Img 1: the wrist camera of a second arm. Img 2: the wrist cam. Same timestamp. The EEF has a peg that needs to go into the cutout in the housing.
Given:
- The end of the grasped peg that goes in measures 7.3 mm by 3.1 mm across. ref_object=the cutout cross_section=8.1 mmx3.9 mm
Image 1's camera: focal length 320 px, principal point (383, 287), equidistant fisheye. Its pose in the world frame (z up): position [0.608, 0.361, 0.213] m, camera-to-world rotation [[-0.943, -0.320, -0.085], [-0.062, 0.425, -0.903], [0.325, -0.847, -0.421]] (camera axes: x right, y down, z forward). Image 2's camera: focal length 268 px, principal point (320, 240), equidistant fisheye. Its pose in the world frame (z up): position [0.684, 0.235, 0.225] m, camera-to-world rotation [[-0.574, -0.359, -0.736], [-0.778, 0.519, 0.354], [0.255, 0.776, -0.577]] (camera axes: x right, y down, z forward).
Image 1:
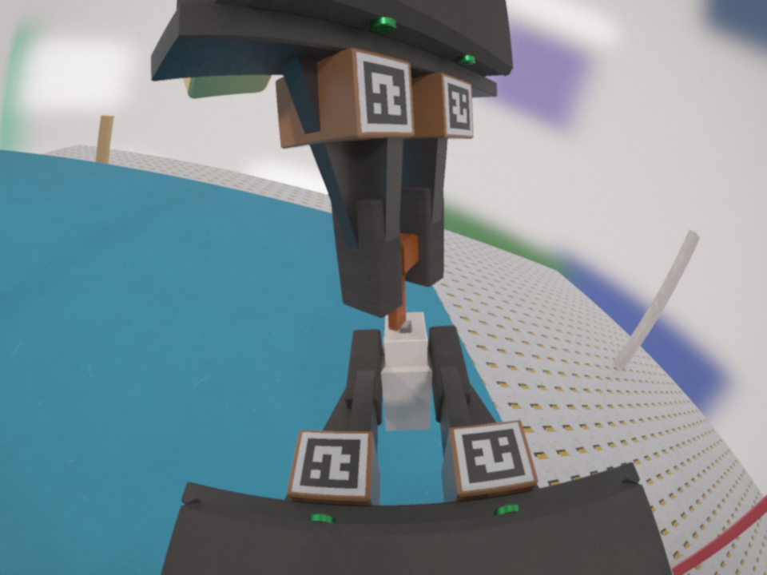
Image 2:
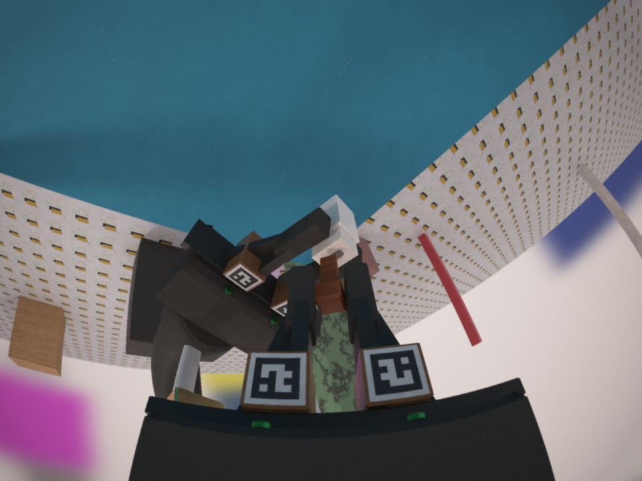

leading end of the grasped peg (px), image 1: (397, 324)
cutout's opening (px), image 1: (405, 325)
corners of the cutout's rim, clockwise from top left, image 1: (398, 318), (410, 318), (411, 332), (398, 332)
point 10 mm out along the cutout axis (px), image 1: (404, 296)
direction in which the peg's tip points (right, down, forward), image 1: [0.06, 0.90, 0.43]
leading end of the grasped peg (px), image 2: (328, 258)
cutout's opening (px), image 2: (335, 256)
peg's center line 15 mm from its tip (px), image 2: (329, 282)
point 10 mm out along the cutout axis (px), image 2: (336, 271)
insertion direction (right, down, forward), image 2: [-0.02, -0.58, 0.81]
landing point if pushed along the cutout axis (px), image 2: (328, 256)
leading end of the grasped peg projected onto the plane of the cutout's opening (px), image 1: (397, 329)

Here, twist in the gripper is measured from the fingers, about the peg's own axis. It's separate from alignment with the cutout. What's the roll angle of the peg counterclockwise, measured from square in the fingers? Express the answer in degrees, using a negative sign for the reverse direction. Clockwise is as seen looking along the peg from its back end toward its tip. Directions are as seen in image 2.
14

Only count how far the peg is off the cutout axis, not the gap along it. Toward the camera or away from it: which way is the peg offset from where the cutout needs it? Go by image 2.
Toward

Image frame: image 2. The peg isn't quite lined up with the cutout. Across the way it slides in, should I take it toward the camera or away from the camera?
away

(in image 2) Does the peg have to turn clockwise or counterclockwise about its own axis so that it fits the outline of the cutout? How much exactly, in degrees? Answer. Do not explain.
24 degrees counterclockwise

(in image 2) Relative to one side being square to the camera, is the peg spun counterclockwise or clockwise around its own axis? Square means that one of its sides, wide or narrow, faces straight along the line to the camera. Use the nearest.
counterclockwise

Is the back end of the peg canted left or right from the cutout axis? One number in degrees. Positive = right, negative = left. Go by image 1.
0
